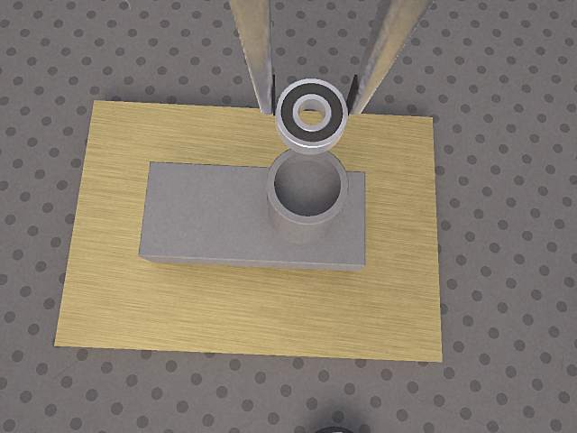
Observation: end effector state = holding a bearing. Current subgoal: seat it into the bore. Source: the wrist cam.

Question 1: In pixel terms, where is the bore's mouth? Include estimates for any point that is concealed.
[307, 183]
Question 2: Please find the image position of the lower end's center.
[310, 121]
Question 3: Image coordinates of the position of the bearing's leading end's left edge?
[276, 114]
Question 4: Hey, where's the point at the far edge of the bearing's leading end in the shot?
[316, 89]
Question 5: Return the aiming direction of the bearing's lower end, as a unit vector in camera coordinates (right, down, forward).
[-0.03, 0.15, 0.99]
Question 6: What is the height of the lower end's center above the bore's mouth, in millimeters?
10.1 mm
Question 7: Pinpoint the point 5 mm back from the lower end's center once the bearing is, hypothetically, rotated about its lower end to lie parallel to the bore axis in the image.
[311, 114]
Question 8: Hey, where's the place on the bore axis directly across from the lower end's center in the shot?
[309, 173]
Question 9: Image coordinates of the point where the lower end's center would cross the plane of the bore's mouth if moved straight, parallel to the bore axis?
[307, 134]
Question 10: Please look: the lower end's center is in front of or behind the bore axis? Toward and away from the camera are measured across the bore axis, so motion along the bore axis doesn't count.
Behind
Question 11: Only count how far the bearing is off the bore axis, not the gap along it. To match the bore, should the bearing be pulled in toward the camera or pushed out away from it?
Pulled in
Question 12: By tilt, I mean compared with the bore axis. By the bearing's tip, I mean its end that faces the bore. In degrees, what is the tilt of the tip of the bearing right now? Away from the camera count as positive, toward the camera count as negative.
+4.5°
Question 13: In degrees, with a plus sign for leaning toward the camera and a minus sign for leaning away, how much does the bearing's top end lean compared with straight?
+4.5°
